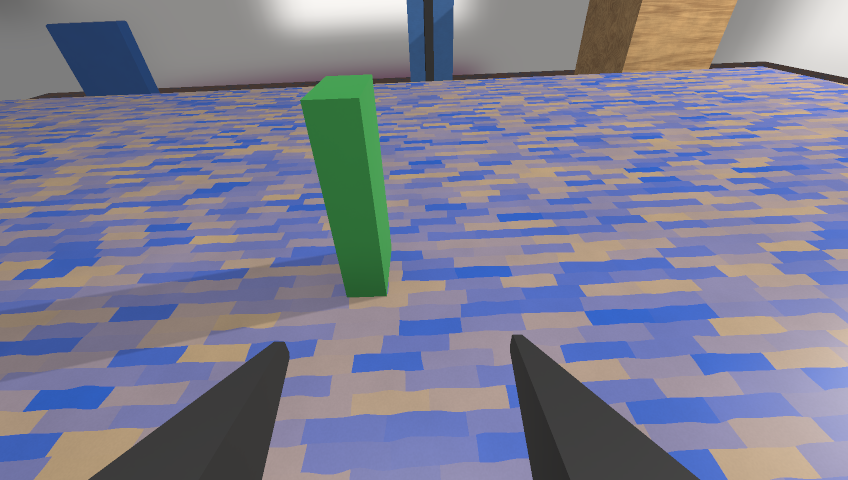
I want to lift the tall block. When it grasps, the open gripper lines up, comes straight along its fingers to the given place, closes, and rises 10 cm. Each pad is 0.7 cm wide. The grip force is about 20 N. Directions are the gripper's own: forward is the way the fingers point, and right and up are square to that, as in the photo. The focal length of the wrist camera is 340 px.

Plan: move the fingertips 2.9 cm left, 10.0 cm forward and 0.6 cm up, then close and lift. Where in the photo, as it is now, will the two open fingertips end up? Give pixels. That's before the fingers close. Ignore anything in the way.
[289, 183] and [416, 178]

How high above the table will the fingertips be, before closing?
6.0 cm

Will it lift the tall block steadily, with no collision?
Yes.
